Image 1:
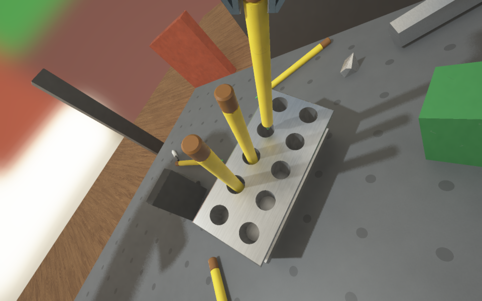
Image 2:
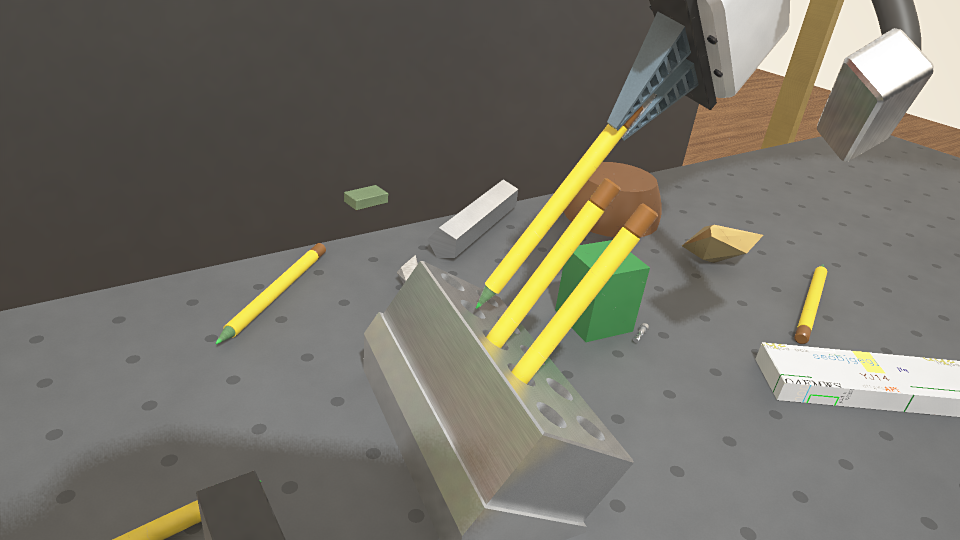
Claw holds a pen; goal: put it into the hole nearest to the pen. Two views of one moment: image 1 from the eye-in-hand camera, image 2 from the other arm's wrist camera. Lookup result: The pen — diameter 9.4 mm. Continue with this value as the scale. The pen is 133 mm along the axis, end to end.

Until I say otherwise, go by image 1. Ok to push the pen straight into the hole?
Yes. It's lined up and straight, so slide it straight in.
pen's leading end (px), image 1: [268, 129]
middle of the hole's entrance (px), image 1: [265, 129]
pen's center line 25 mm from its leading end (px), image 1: [266, 116]
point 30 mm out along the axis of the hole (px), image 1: [263, 112]
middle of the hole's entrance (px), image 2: [472, 309]
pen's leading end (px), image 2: [476, 308]
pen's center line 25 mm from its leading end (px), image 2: [504, 271]
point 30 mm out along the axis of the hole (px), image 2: [505, 264]
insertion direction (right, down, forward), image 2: [-0.57, 0.79, 0.22]
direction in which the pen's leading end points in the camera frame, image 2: [-0.59, 0.78, 0.21]
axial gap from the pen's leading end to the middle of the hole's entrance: 0.11 cm
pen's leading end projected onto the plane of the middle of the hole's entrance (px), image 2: [475, 309]
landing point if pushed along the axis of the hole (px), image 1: [268, 129]
